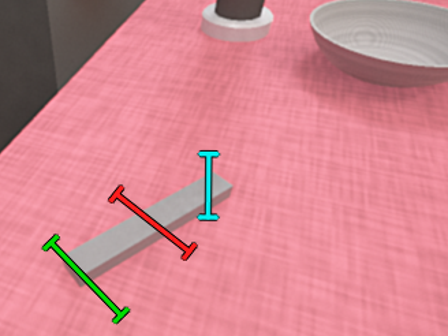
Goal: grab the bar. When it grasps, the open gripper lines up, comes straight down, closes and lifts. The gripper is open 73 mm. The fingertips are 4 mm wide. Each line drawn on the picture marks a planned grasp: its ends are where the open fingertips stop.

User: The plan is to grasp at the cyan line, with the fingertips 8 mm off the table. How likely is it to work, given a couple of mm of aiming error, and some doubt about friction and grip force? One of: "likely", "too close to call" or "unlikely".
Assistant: unlikely
